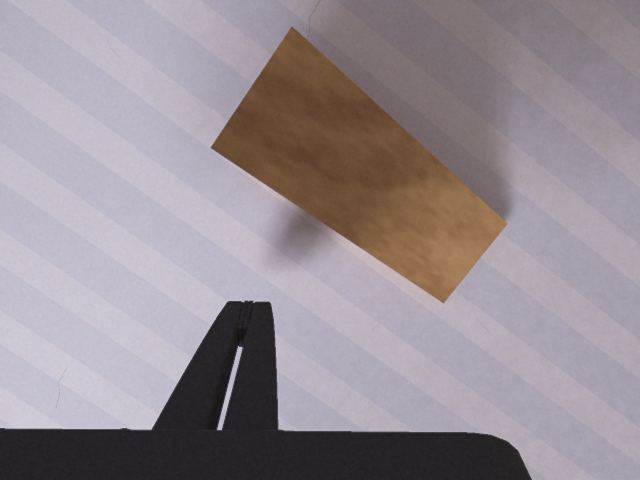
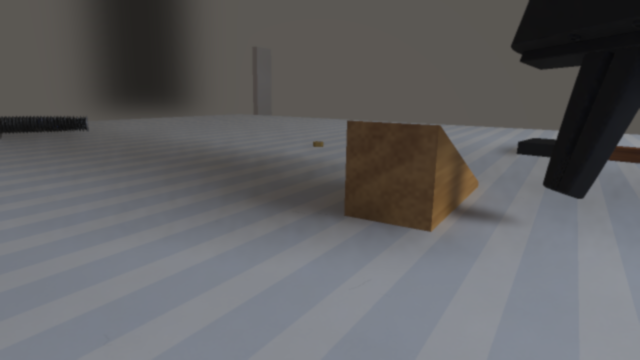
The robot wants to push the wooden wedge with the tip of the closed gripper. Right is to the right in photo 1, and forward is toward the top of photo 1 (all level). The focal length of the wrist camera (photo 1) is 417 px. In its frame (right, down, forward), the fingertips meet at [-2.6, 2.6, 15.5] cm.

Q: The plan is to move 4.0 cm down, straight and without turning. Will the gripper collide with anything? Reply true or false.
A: true
